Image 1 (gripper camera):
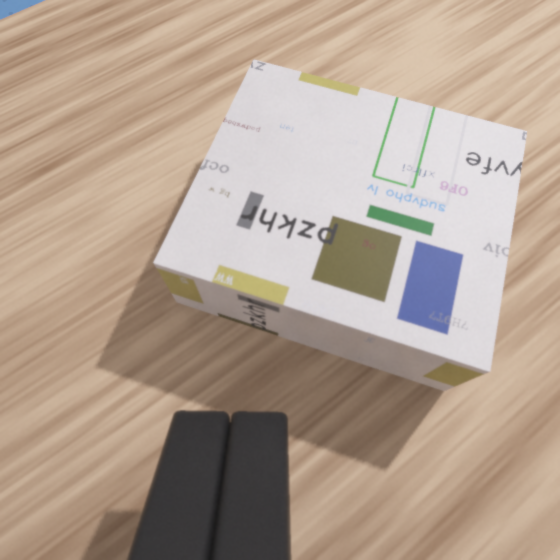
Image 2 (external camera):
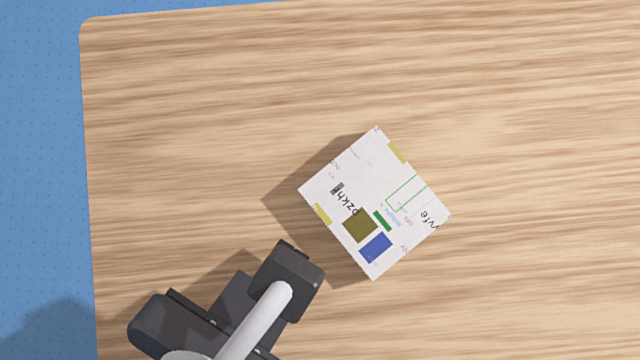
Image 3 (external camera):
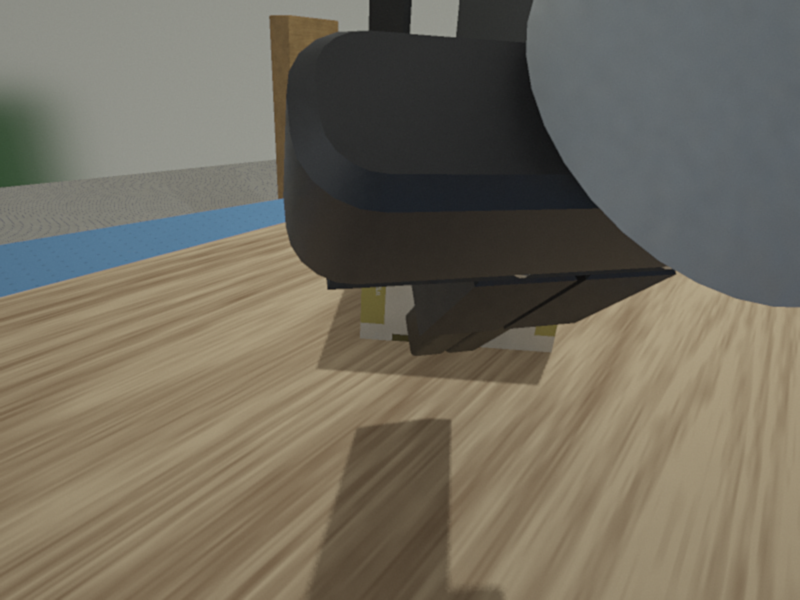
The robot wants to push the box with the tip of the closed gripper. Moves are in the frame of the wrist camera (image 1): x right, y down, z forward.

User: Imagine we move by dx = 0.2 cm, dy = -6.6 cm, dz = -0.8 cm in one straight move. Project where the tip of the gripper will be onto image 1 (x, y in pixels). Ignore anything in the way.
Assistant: (237, 156)

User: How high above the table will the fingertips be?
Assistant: 5.9 cm

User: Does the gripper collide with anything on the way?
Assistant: No.
